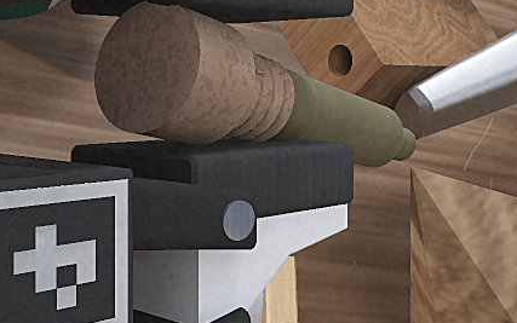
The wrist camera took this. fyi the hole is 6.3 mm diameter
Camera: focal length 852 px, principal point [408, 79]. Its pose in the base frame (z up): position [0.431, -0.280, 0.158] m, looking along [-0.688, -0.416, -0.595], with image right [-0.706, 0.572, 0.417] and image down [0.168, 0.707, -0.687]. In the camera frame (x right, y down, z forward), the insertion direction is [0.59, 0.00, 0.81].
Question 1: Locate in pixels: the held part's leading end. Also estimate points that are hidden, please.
[401, 144]
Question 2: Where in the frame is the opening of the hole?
[340, 60]
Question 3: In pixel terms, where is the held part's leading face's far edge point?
[387, 144]
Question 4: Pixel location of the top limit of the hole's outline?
[339, 44]
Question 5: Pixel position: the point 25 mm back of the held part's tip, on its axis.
[329, 122]
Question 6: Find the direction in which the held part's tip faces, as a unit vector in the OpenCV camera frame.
[0.44, 0.21, 0.87]
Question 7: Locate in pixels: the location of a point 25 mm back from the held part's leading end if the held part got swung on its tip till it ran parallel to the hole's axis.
[307, 154]
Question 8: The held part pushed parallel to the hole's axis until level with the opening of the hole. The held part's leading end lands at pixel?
[405, 144]
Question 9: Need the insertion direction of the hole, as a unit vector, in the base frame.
[-0.97, 0.00, -0.24]
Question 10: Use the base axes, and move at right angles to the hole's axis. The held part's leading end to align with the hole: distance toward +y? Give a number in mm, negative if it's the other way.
-22.1
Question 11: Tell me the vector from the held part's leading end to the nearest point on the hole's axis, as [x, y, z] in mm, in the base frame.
[0.1, -22.1, -0.2]
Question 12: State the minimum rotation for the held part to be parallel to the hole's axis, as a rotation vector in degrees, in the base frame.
[0, 15, 2]
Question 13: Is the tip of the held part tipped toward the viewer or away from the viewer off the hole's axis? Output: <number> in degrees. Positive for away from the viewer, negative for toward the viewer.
+9.6
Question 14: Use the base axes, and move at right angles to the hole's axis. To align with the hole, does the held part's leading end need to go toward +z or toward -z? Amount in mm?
0.2 mm -z
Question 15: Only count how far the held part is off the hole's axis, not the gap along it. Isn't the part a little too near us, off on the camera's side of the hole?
Yes
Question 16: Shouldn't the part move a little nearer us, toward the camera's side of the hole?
No
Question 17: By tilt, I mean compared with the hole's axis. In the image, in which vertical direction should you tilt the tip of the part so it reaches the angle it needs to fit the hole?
Up
